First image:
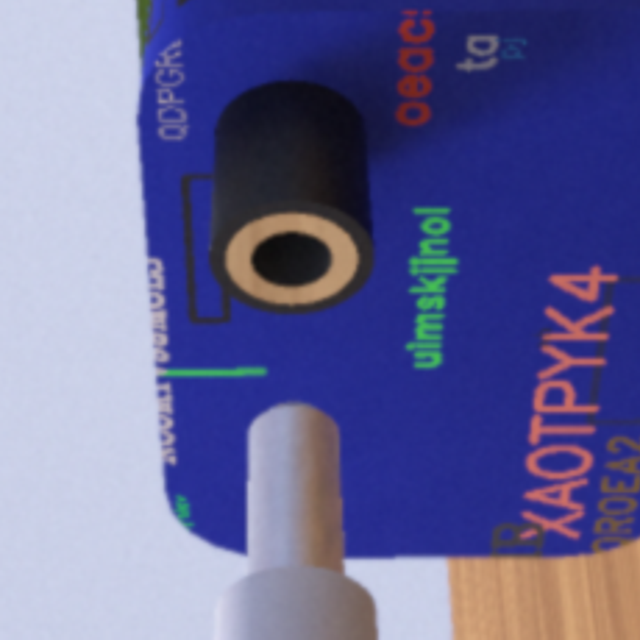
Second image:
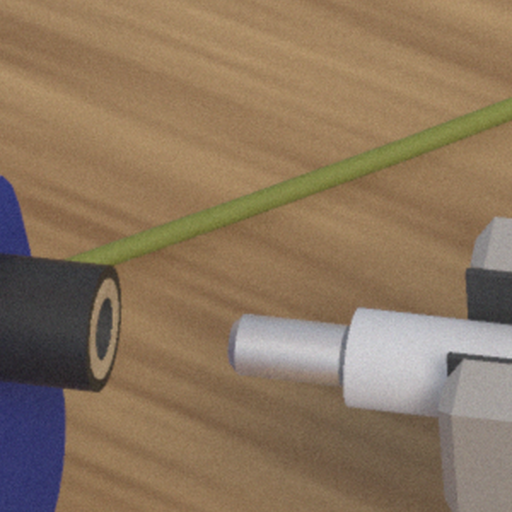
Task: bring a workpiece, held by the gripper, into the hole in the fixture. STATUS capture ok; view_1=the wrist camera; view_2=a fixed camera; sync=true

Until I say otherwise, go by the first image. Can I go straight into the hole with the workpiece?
Yes. It's lined up and straight, so push it straight in.
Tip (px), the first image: (293,421)
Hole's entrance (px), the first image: (291,259)
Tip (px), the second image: (233,343)
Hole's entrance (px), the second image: (104,328)
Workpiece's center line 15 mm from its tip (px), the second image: (398,362)
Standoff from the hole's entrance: 12 mm
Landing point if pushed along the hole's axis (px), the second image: (104,328)
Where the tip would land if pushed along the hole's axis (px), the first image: (292,258)
